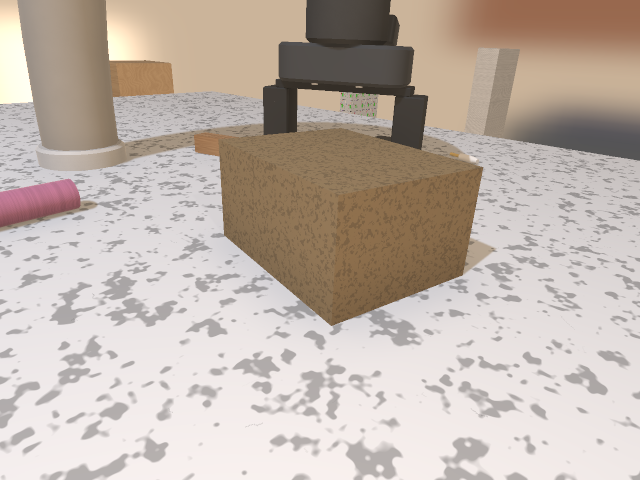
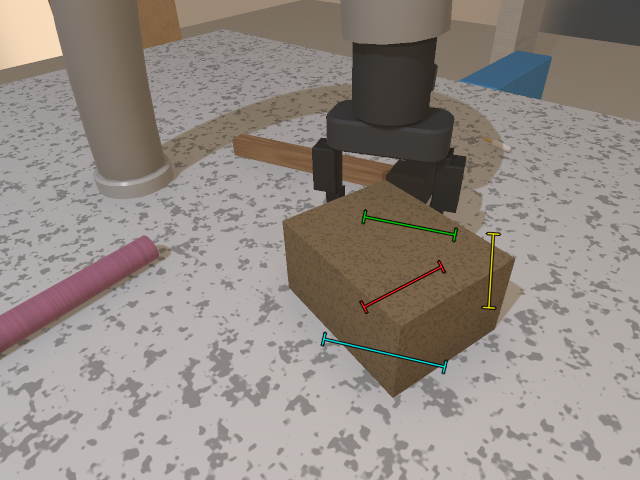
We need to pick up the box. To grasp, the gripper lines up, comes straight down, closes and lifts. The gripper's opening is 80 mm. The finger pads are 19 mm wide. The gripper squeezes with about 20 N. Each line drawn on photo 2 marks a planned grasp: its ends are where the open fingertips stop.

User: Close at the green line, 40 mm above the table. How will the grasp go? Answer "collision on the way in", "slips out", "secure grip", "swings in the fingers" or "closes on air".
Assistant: collision on the way in
